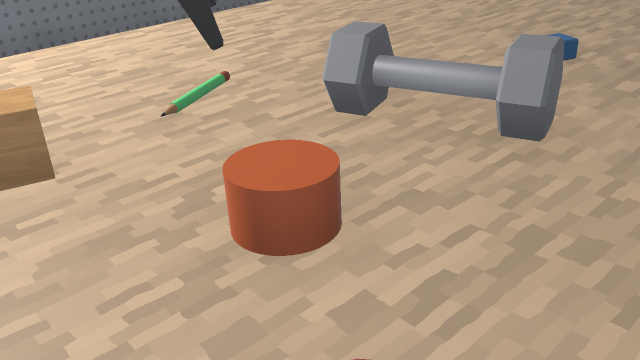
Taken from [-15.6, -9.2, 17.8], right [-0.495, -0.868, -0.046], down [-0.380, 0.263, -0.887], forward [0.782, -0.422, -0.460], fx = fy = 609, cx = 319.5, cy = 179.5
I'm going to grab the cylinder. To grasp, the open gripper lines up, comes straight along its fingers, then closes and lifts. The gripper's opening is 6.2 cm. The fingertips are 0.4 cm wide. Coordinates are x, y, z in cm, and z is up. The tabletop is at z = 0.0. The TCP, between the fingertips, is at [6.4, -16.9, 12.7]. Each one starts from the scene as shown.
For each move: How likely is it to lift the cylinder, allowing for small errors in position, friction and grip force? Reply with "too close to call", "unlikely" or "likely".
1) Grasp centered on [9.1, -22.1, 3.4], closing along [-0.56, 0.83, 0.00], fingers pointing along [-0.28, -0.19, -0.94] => unlikely
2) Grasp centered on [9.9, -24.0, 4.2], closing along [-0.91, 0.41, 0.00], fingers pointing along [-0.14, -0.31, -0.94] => unlikely
